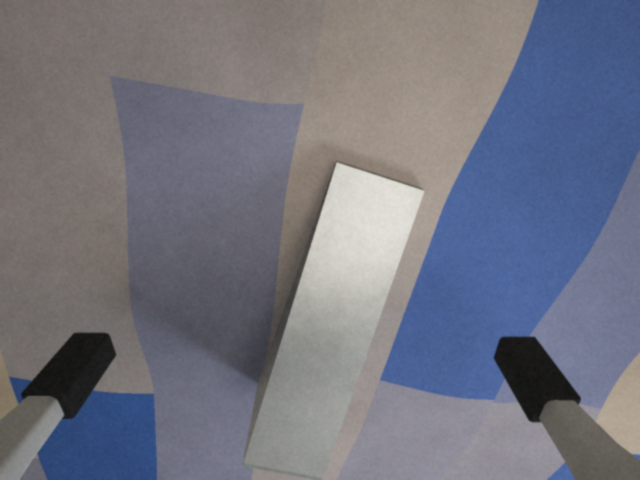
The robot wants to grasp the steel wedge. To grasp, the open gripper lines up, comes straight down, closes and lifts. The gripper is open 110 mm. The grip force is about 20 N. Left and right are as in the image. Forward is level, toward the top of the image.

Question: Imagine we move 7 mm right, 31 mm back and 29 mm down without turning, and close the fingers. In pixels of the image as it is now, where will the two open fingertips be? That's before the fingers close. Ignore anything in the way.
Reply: (188, 351) and (464, 353)

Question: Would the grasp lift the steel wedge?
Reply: Yes
